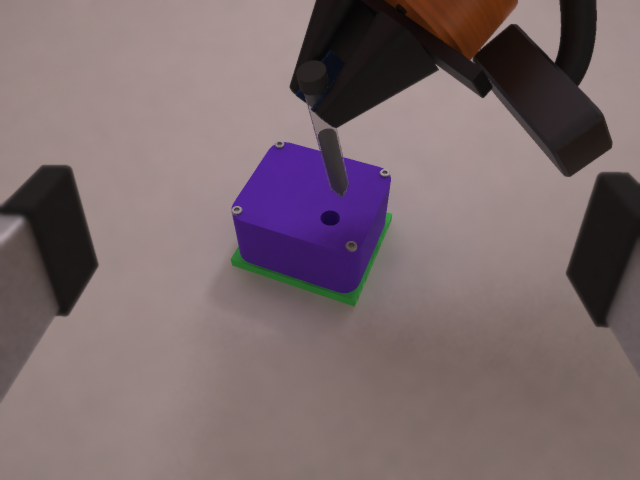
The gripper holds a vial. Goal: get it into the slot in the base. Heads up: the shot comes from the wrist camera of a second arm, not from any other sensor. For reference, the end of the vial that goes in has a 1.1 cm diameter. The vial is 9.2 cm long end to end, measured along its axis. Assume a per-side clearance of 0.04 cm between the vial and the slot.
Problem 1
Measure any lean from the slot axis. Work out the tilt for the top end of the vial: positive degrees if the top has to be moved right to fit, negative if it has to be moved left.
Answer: +10°

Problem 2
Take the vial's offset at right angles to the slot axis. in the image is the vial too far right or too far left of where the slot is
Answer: too far right

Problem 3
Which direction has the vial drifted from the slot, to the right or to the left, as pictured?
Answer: It has drifted to the right.

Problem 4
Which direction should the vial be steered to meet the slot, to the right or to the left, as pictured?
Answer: It should be steered to the left.

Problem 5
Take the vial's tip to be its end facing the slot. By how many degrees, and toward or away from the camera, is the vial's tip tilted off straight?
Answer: 7 degrees, away from the camera.

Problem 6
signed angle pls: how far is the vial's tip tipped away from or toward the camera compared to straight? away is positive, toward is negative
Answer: +7°

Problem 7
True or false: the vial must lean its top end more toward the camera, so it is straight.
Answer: False
